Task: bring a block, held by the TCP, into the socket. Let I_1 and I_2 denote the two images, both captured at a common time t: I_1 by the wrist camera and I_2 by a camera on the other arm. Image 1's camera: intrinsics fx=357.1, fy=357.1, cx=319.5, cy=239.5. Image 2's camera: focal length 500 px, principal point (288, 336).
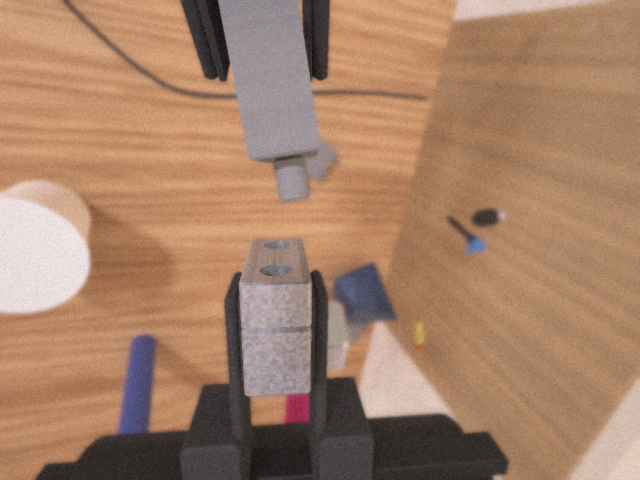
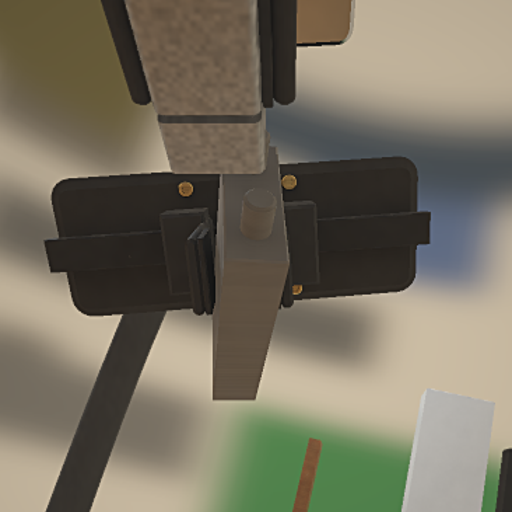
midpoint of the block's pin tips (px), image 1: (297, 196)
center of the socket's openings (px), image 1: (276, 256)
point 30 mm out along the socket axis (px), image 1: (273, 116)
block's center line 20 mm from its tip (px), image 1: (280, 99)
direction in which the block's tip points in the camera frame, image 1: [0.16, 0.97, 0.20]
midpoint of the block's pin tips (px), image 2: (258, 163)
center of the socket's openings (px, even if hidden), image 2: (224, 102)
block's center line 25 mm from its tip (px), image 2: (245, 253)
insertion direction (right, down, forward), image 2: [0.00, -0.46, -0.89]
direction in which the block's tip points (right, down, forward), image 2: [0.16, -0.53, -0.83]
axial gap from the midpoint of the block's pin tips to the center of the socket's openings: 13.8 mm
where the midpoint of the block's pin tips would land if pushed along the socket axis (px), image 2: (253, 97)
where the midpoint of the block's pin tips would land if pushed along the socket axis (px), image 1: (297, 257)
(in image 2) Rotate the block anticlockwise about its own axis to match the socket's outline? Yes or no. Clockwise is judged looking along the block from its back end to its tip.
yes
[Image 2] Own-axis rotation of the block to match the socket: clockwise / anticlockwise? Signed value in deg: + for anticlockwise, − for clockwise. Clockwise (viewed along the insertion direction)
4
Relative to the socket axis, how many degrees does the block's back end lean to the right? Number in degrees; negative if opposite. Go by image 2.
-10
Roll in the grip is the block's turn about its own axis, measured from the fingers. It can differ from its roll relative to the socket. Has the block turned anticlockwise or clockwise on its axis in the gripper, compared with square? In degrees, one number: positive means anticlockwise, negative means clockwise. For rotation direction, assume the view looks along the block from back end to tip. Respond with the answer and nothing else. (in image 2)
1
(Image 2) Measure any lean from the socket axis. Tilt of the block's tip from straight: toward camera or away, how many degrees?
Away, 4°
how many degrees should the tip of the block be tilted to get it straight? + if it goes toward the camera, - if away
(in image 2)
+4°
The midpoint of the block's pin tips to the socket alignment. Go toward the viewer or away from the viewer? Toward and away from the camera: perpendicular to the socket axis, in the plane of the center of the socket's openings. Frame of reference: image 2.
toward
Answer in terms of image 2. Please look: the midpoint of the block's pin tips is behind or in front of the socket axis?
behind
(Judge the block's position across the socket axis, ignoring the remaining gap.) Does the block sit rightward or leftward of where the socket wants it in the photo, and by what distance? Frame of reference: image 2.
Rightward, 4.8 mm
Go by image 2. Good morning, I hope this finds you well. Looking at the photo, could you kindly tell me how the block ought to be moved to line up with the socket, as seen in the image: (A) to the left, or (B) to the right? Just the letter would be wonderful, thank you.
A
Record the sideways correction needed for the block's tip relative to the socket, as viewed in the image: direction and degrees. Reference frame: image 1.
Left, 9°
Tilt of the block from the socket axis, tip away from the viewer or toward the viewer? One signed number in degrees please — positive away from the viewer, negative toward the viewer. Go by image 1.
-5
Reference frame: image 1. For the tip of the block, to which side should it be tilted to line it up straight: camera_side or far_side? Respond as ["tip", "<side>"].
["tip", "far_side"]
